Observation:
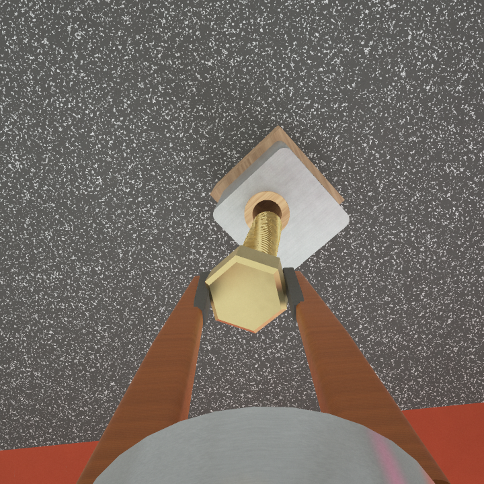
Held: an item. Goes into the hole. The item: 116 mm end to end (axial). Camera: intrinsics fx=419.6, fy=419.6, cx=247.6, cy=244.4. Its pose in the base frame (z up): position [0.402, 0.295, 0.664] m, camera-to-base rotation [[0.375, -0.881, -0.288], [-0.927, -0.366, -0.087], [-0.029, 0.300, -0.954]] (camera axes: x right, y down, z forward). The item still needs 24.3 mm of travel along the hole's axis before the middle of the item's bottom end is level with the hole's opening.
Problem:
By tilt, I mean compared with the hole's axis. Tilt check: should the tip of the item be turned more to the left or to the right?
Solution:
left
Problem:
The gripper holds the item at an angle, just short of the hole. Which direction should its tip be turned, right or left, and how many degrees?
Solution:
Left, 5 degrees
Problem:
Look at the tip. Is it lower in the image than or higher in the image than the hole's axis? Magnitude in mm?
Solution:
lower, 2 mm
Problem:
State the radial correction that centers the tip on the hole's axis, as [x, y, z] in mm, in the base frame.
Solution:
[1.5, 0.8, 0.0]
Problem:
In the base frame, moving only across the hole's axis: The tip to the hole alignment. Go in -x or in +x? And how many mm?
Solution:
+x, 1 mm
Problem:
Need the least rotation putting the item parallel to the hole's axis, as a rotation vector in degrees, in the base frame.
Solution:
[5, 2, 0]
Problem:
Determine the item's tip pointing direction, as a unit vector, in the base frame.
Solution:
[0.04, -0.09, -1.00]
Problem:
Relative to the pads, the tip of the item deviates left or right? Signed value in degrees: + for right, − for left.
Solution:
8
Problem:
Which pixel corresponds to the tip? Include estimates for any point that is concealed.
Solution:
(267, 225)
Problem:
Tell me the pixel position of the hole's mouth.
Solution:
(266, 214)
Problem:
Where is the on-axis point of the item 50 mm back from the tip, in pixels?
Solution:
(260, 247)
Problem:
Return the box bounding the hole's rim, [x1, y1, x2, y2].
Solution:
[252, 199, 281, 228]
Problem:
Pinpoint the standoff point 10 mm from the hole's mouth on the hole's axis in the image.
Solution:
(267, 217)
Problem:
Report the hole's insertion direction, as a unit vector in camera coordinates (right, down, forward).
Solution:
[0.03, -0.30, 0.95]
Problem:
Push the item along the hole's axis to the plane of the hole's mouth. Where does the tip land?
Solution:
(267, 216)
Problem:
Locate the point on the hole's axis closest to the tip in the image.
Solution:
(267, 222)
